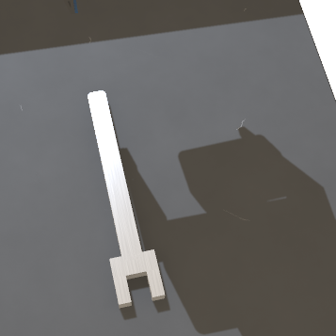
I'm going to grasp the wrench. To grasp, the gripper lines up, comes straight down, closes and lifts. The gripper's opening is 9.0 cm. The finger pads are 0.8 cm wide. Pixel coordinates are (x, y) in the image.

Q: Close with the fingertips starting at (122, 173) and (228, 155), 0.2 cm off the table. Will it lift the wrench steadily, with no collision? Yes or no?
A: No
